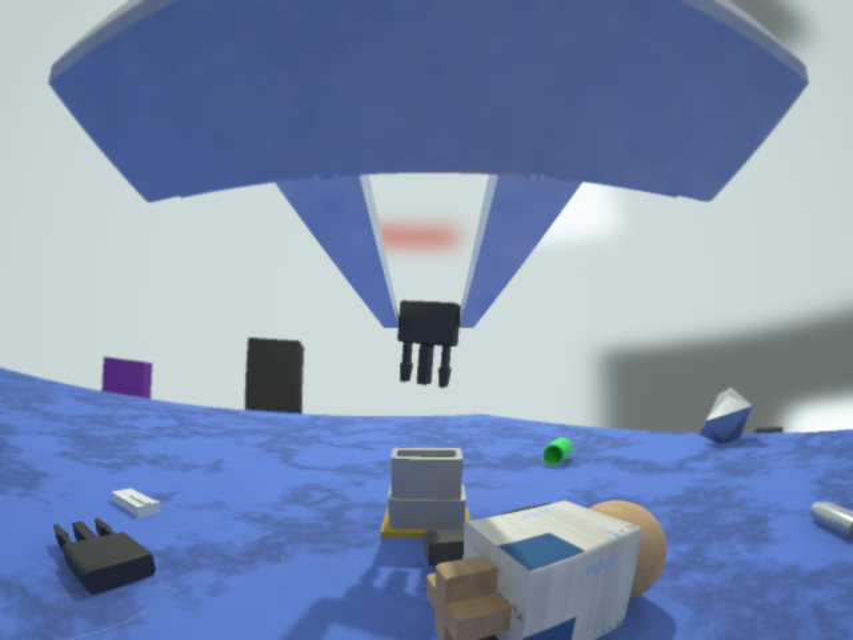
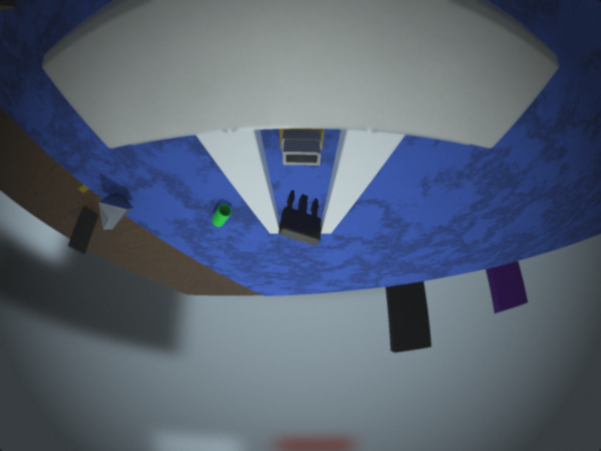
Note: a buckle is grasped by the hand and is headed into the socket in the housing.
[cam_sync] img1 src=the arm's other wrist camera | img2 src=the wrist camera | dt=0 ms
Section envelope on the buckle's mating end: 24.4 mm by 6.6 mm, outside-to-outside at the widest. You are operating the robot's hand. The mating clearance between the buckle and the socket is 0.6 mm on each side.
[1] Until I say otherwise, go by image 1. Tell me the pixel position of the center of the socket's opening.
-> (426, 453)

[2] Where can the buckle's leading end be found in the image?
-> (423, 384)

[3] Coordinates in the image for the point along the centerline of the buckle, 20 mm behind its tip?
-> (427, 341)

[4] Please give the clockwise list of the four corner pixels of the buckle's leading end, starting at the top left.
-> (399, 381), (406, 380), (448, 386), (443, 388)

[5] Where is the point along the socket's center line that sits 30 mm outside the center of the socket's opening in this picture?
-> (426, 387)

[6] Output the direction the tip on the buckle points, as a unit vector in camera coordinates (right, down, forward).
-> [-0.08, 1.00, -0.04]

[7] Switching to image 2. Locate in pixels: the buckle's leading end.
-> (303, 197)

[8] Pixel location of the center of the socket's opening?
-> (301, 158)

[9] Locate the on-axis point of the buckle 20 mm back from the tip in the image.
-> (301, 216)

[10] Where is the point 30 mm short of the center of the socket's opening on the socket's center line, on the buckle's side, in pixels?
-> (301, 181)

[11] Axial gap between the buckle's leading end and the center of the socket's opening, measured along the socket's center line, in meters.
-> 0.028 m

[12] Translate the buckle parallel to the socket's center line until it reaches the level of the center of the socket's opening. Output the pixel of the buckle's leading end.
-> (303, 175)

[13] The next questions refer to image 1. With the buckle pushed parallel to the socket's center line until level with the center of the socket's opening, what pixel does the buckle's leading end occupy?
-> (424, 440)

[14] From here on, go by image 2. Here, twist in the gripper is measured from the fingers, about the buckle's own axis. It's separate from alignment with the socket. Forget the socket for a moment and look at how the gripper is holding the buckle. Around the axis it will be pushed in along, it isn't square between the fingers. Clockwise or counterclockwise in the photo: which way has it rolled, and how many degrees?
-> clockwise, 23 degrees

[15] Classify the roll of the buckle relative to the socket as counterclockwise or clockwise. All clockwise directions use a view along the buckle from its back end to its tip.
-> Clockwise

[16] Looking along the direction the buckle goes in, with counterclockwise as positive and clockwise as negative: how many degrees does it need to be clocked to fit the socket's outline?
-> 22°

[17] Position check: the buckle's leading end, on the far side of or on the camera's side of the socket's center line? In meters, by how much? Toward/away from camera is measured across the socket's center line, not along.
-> 0.017 m to the far side

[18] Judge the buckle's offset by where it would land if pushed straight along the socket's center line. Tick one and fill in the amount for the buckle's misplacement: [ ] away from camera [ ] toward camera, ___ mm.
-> Away from camera, 17 mm

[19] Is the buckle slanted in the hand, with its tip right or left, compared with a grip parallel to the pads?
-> Right

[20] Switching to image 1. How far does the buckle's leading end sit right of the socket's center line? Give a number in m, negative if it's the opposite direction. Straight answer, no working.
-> -0.001

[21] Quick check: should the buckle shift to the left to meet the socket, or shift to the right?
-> It should shift to the right.

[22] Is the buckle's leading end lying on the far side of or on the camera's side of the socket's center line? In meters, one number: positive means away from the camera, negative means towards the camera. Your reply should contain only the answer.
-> 0.017

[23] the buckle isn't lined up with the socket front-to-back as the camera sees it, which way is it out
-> back, away from the camera

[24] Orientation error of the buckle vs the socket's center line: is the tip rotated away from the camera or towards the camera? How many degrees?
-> 2 degrees towards
